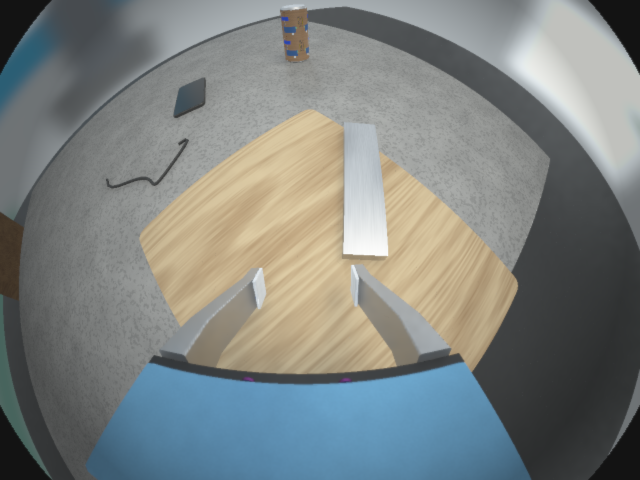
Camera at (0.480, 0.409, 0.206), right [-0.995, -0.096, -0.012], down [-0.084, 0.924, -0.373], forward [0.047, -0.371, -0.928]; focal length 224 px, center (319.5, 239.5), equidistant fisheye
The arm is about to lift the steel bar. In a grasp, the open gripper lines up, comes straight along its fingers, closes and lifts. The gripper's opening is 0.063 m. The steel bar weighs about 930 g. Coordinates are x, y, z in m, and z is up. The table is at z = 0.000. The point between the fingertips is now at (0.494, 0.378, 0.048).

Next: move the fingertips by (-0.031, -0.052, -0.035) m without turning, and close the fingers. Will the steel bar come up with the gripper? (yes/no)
no

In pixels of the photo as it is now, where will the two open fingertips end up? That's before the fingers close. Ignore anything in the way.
(315, 237) and (381, 234)

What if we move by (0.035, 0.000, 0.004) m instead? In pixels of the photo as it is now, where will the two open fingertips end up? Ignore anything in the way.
(219, 273) and (301, 272)

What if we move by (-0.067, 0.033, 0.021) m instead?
(357, 338) and (448, 325)

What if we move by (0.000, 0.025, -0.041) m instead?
(271, 317) and (343, 316)

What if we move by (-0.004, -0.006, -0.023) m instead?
(276, 280) and (352, 277)
